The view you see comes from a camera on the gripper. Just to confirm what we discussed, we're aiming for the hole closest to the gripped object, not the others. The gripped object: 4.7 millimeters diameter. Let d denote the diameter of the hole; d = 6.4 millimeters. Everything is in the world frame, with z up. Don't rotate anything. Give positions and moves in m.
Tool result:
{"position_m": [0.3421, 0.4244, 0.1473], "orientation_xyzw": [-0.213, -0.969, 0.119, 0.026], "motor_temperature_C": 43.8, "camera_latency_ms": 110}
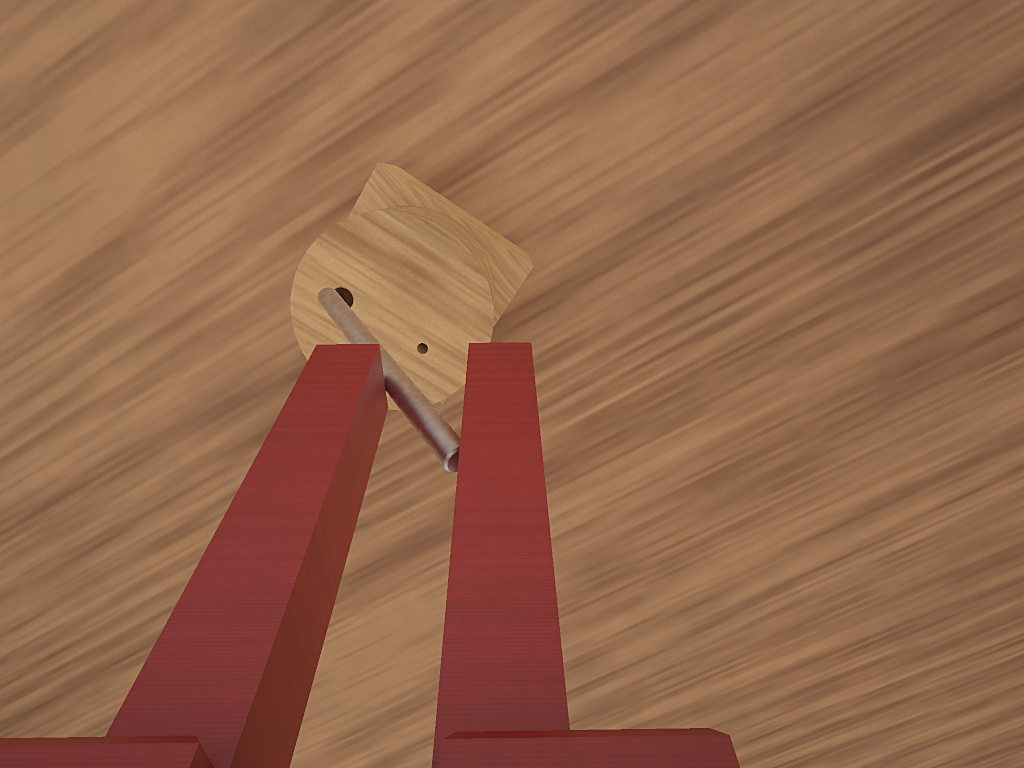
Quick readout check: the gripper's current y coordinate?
0.4244 m

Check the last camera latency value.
110 ms

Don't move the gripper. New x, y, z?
[0.3421, 0.4244, 0.1473]
